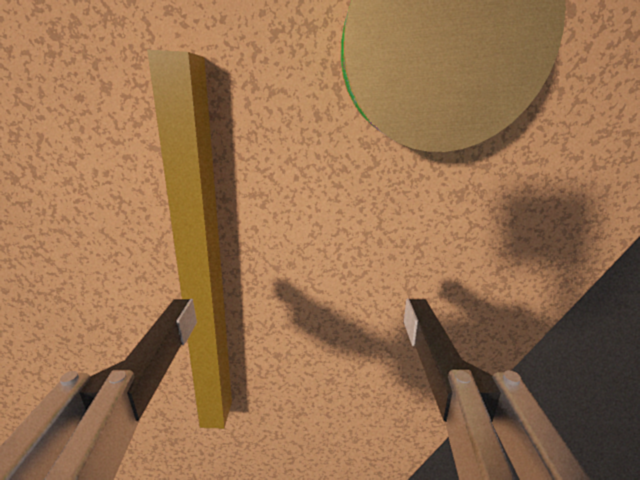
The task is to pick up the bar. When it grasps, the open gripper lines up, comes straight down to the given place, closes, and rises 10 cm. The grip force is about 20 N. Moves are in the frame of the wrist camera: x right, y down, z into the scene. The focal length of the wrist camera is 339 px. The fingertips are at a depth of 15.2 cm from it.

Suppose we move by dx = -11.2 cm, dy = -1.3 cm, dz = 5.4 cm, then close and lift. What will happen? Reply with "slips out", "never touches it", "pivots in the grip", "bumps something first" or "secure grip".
bumps something first
